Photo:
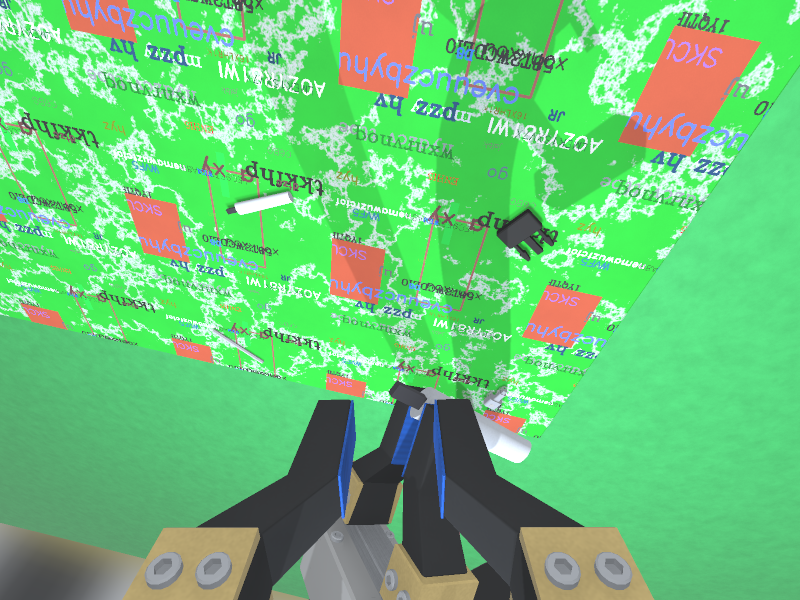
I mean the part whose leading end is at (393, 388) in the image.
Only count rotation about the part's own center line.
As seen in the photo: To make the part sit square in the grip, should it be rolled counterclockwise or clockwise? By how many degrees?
12° counterclockwise
